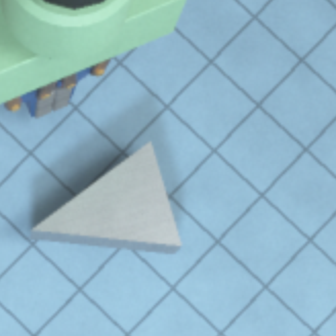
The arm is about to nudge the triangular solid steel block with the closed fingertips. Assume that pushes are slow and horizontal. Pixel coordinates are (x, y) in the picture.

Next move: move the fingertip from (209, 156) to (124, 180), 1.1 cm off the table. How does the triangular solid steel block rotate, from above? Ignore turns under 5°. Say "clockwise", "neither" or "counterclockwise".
counterclockwise
